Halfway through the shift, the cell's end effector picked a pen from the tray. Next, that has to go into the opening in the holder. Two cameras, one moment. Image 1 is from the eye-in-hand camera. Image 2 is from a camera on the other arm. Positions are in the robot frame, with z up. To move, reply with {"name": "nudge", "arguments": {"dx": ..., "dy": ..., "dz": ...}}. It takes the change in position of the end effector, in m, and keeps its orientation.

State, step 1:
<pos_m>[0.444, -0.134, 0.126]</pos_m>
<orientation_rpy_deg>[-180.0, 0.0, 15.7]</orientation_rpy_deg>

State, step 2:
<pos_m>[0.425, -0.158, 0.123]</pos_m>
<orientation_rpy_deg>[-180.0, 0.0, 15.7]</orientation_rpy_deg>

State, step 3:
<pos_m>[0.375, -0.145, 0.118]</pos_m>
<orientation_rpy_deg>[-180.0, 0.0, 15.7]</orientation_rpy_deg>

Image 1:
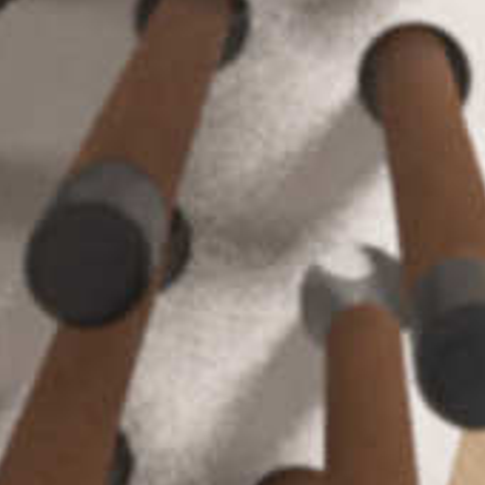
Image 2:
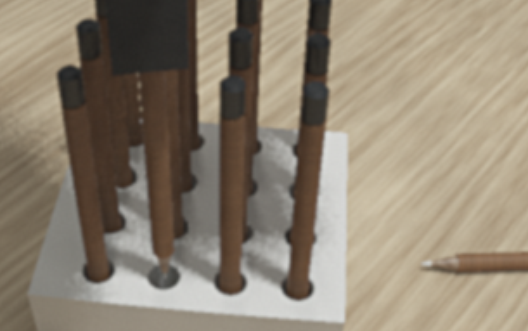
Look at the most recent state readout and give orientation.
[-180.0, 0.0, 15.7]
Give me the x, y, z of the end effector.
[0.375, -0.145, 0.118]
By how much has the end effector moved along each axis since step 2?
[-0.050, 0.013, -0.005]
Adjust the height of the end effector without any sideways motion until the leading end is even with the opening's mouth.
{"name": "nudge", "arguments": {"dx": 0.000, "dy": 0.000, "dz": 0.000}}
